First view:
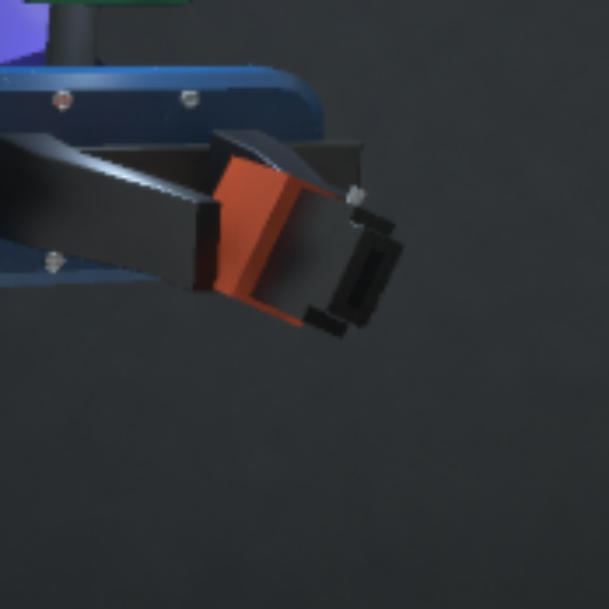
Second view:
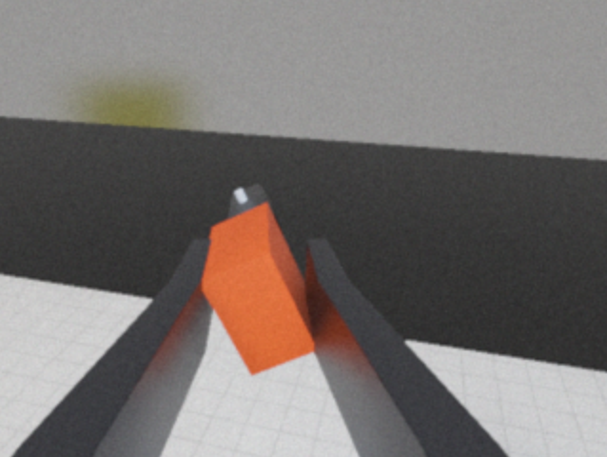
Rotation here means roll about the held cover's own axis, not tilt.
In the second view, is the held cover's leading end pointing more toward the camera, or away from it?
Away
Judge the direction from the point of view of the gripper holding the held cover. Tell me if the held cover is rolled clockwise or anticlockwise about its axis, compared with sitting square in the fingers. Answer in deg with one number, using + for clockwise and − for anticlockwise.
-25
